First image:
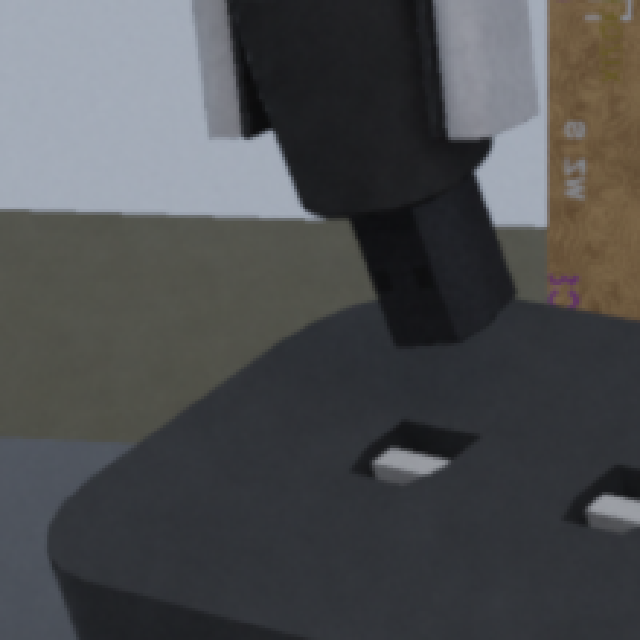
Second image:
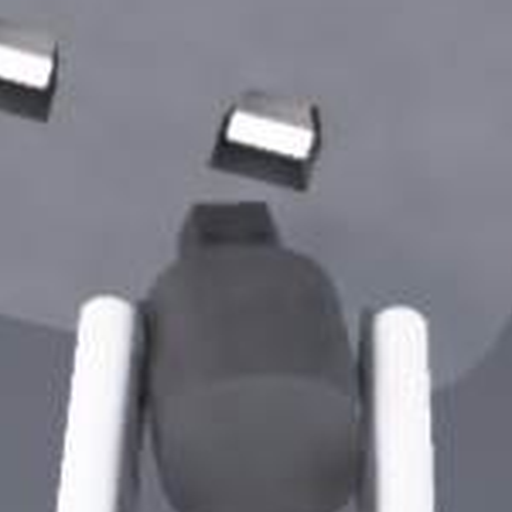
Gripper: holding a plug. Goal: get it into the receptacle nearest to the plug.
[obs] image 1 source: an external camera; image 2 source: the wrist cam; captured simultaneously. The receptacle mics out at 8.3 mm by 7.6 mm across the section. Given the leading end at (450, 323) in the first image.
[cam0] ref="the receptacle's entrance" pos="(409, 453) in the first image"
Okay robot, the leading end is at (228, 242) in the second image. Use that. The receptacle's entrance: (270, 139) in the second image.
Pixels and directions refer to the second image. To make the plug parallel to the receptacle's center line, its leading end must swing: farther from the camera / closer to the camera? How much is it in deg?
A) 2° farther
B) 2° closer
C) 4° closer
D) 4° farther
A
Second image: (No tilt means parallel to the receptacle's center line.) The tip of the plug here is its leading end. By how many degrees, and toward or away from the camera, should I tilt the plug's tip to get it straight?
2 degrees, away from the camera.
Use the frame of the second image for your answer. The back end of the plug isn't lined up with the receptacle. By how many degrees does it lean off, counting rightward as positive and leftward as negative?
+5°
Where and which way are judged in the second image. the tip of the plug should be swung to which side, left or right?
right
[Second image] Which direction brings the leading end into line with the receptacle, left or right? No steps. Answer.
Right
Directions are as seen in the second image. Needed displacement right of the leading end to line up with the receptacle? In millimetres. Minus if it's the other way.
3
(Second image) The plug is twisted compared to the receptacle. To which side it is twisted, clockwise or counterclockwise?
Counterclockwise
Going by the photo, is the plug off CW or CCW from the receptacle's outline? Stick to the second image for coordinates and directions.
It's off 15° CCW.
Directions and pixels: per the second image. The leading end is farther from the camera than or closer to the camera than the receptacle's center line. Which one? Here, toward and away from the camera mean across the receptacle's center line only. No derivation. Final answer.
Farther
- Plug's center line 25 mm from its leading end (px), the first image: (341, 17)
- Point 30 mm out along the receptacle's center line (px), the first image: (302, 92)
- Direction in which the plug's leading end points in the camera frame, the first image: [0.32, 0.85, 0.40]
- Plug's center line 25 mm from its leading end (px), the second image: (256, 418)
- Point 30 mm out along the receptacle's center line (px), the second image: (273, 322)
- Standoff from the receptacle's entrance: 8 mm
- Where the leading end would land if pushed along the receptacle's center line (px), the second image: (229, 197)
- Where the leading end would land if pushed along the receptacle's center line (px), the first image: (477, 417)
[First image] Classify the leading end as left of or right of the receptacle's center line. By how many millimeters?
Right, 6 mm
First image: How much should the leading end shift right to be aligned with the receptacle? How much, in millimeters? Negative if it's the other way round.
-6
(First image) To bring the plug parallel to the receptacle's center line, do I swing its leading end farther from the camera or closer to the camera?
Farther
